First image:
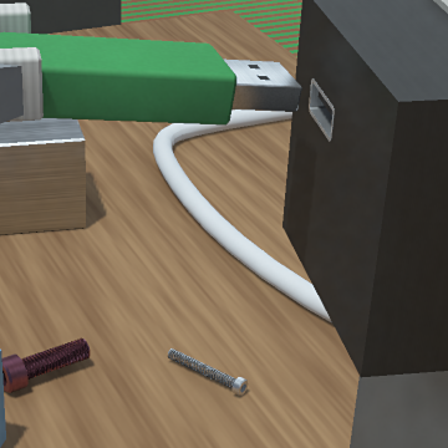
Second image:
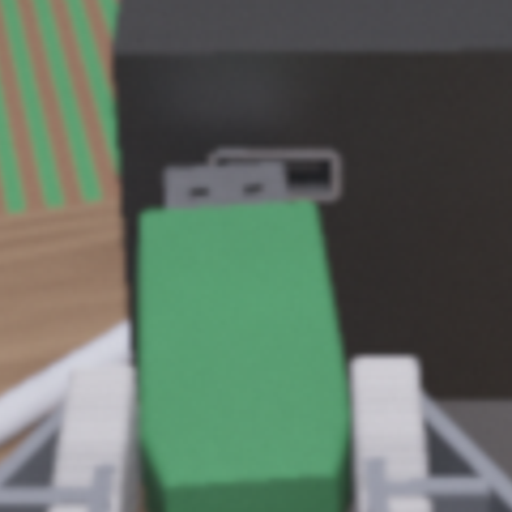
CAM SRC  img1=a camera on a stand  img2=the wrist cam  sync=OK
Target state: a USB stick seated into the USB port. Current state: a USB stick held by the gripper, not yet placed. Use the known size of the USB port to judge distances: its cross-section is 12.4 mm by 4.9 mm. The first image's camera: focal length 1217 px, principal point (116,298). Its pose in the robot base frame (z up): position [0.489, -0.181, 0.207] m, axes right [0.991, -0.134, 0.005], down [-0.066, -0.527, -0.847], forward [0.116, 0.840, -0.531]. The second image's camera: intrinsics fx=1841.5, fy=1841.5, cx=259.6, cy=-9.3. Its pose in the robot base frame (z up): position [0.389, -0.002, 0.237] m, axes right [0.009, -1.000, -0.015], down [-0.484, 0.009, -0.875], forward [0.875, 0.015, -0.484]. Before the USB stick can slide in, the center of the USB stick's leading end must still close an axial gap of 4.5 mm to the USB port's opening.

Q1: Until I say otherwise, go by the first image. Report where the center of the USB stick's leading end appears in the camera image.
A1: (288,86)

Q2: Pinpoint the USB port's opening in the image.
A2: (321,109)

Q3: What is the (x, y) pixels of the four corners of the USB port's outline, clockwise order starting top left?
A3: (312,81), (333,110), (330,138), (309,108)

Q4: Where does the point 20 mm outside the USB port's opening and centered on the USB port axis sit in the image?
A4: (202,115)

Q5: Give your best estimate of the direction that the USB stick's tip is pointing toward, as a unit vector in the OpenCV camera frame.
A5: [0.97, 0.00, 0.24]

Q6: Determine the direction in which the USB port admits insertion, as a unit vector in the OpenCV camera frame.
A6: [0.99, -0.07, 0.12]

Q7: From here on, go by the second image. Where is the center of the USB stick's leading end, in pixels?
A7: (225,184)

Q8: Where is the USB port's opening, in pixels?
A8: (273,176)

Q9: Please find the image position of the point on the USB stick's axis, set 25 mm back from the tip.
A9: (235,315)

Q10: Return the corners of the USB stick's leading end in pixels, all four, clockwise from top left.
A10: (164,168), (282,160), (284,199), (167,207)

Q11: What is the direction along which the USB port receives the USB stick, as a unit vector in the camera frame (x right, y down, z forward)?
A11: [0.01, -0.48, 0.87]

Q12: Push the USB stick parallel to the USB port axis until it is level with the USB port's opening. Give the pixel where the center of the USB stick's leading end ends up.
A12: (226,159)

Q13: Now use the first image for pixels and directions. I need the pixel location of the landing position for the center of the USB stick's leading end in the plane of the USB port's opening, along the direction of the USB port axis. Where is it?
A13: (314,85)

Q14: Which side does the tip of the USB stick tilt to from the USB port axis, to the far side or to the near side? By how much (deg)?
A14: 6° to the far side

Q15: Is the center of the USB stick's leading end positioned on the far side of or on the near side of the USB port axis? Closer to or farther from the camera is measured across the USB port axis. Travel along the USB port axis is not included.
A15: far side

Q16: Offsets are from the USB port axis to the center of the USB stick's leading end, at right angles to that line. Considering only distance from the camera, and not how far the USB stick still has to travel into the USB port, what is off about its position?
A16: It is too far from the camera

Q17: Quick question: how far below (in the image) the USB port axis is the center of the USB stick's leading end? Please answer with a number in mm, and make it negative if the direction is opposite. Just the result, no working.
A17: -4.0

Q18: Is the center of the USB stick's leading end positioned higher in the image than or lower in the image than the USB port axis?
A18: higher

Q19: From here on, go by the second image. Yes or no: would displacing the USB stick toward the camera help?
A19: No

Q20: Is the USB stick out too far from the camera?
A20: No
